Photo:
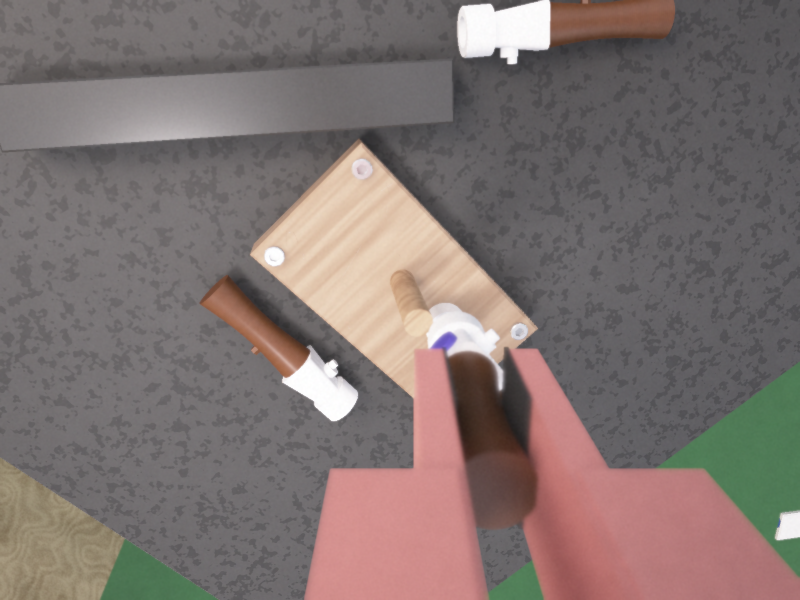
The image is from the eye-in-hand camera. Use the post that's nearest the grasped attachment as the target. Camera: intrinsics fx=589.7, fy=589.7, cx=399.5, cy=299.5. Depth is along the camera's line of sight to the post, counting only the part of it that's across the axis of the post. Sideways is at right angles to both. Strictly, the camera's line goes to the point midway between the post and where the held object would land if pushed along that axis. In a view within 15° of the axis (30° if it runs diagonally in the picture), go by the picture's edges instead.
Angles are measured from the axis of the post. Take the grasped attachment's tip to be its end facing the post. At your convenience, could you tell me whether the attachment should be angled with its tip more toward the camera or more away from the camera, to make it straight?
Toward
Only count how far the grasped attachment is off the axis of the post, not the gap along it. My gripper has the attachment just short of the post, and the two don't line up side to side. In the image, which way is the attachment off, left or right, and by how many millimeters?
Right, 7 mm
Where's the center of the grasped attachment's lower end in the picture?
(456,338)
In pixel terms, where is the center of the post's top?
(418,323)
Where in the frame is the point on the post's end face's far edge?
(424,335)
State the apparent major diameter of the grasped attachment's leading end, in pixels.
57 px
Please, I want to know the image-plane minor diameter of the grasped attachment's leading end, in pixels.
53 px
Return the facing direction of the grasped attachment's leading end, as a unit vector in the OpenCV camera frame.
[0.00, -0.29, 0.96]
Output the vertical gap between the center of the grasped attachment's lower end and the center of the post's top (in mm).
18 mm
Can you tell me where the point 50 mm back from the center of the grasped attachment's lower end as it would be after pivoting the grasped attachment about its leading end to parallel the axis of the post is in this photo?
(518,460)
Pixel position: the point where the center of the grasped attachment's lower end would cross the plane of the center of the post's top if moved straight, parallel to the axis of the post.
(442,311)
